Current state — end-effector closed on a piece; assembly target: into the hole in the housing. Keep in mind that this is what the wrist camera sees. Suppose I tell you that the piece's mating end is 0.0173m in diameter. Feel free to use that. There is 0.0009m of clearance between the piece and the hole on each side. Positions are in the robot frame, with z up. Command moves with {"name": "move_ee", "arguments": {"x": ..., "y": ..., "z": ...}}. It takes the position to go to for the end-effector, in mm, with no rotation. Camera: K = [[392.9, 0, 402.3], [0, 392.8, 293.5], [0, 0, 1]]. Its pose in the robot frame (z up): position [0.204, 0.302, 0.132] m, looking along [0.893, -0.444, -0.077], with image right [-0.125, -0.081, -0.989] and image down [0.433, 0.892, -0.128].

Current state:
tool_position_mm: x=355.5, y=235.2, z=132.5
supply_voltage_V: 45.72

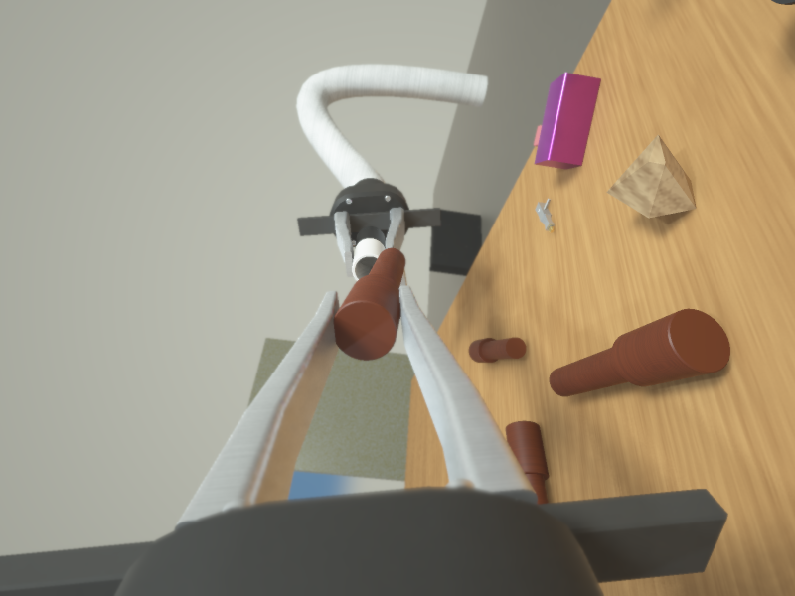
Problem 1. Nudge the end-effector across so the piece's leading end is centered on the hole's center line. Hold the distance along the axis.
{"name": "move_ee", "arguments": {"x": 364.1, "y": 242.9, "z": 144.8}}
